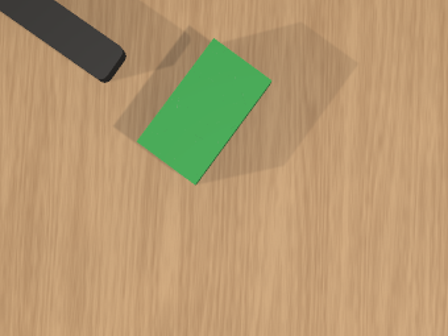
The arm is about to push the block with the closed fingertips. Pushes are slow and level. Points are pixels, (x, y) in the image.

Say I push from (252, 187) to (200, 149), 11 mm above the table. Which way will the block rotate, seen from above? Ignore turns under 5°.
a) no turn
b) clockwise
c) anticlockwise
b
